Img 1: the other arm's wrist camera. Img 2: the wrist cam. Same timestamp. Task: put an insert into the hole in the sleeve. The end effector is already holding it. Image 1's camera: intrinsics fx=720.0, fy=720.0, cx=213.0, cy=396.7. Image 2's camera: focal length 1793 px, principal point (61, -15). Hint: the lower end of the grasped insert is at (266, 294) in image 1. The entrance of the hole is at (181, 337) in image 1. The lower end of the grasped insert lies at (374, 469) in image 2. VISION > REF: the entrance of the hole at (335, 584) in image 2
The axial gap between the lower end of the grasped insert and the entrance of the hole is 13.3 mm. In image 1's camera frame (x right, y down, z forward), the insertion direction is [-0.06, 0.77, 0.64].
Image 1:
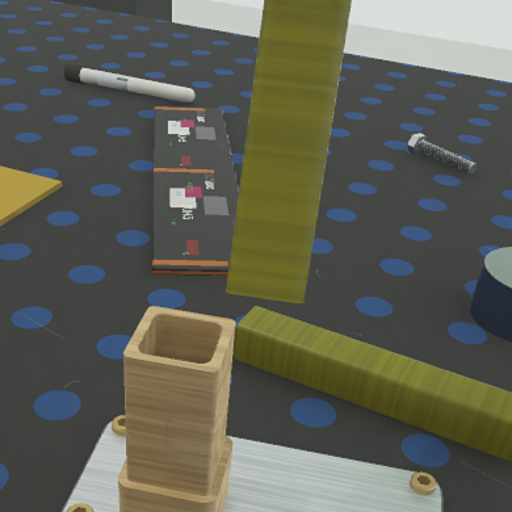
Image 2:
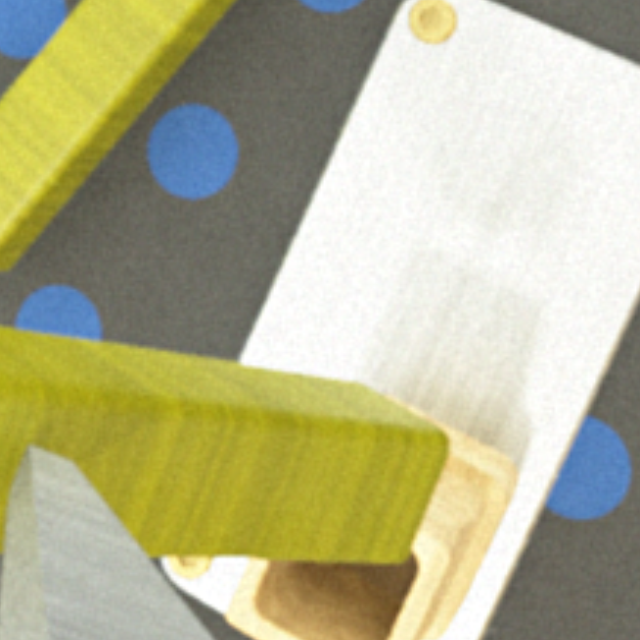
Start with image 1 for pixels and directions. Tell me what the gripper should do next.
Tilt the insert's tail end 3° to the left and 24° nearer to the camera, pivoting on its tip. Turn it 3° clockwise, as seen from its tail end. Move the insert 16.0 mm to the left and 2.7 mm further from the camera. Then slide it straight in.
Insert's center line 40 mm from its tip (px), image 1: (299, 68)
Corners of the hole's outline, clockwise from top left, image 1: (156, 312), (224, 323), (209, 364), (135, 351)
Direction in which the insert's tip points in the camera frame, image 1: [-0.13, 0.96, 0.26]
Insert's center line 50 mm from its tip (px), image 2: (41, 439)
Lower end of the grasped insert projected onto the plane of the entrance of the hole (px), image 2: (396, 450)
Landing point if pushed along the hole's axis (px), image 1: (259, 350)
